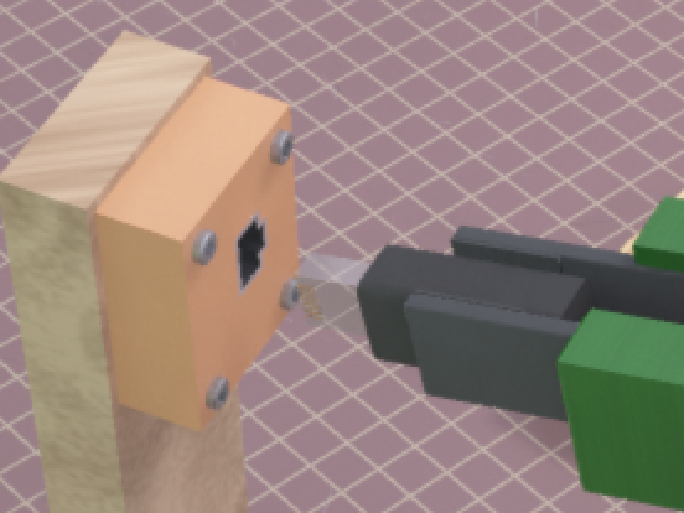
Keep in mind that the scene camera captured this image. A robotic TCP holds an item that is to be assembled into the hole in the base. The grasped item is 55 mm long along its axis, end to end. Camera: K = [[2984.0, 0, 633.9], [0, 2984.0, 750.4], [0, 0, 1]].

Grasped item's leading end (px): [307, 288]
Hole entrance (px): [249, 253]
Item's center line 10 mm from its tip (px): [356, 297]
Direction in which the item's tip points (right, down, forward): [-0.91, -0.21, 0.36]

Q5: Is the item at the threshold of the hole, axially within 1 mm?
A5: No
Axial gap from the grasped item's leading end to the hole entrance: 13 mm
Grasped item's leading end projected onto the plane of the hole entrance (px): [245, 267]
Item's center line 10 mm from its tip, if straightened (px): [357, 305]

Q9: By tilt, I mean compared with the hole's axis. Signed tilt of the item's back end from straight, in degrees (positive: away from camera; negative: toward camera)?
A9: -9°

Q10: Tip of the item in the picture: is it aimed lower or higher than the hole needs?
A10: lower

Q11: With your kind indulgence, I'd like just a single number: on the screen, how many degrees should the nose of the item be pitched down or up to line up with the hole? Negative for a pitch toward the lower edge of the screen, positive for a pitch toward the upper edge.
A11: +7°
